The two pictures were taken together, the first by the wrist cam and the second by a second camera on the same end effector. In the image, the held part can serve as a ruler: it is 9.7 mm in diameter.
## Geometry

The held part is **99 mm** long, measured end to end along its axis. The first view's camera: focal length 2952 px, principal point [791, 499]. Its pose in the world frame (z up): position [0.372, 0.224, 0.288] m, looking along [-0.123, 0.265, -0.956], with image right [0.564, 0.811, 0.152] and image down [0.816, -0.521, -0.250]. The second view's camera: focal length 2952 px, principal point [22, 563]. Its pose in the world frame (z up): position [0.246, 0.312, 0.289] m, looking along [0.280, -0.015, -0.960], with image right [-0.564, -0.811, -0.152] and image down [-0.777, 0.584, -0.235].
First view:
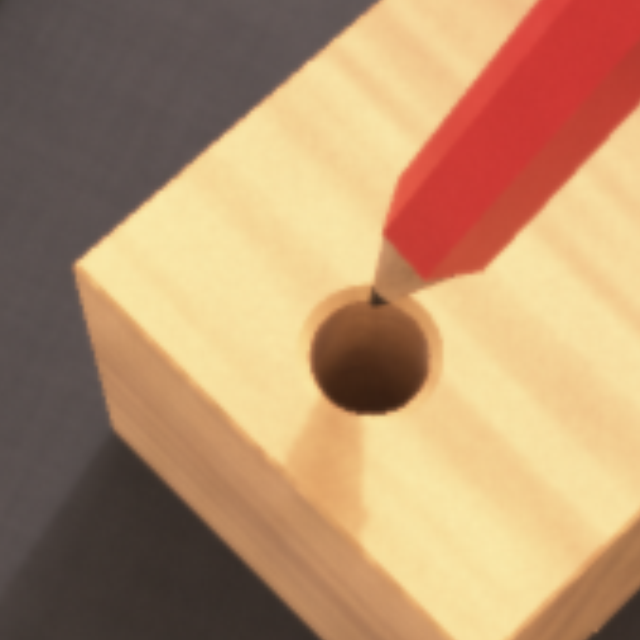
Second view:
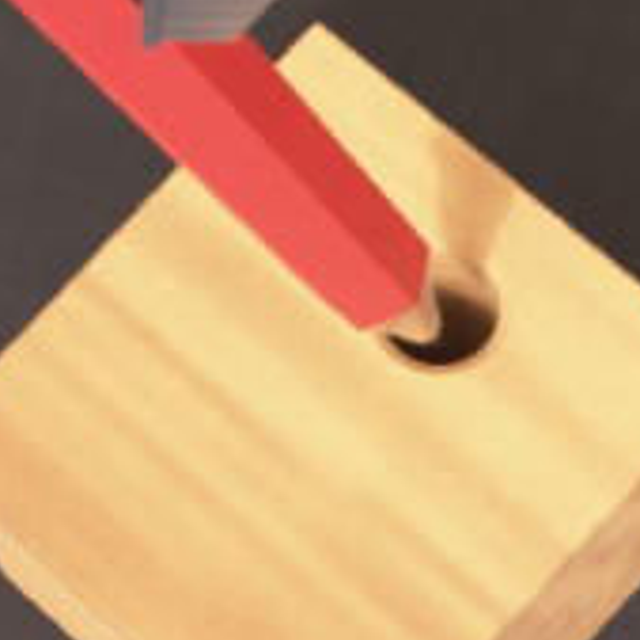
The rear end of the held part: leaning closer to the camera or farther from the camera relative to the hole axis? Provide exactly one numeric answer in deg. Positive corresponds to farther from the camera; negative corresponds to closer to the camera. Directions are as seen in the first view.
1

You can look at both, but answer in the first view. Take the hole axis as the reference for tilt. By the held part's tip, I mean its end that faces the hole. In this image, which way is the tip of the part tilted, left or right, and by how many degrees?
Left, 14 degrees

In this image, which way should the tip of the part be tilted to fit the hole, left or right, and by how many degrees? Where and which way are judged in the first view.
Right, 14 degrees

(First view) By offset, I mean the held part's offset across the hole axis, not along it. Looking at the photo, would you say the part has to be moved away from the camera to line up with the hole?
No

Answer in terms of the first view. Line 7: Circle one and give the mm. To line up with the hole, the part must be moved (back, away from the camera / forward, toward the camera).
Forward, toward the camera, 3.9 mm
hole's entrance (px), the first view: [370, 354]
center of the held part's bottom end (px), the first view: [374, 301]
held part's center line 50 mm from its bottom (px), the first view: [566, 77]
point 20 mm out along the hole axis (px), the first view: [374, 276]
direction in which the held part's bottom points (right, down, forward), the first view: [-0.39, 0.24, 0.89]
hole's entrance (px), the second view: [439, 304]
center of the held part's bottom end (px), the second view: [438, 341]
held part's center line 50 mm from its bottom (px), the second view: [247, 138]
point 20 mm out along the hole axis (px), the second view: [435, 222]
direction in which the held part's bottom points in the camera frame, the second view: [0.39, 0.21, 0.90]
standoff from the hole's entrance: 2.1 mm
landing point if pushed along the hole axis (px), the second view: [438, 349]
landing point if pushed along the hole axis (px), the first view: [374, 309]

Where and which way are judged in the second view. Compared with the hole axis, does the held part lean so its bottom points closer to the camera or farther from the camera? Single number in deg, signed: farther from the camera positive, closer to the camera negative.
0

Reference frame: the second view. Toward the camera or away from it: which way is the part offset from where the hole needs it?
Toward

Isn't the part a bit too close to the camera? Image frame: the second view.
Yes
